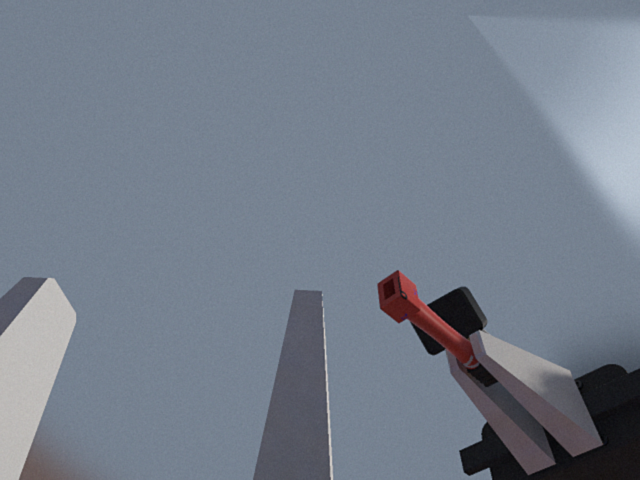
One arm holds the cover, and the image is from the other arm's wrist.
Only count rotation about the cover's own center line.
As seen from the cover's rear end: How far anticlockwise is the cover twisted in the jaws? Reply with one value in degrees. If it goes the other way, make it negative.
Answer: 0
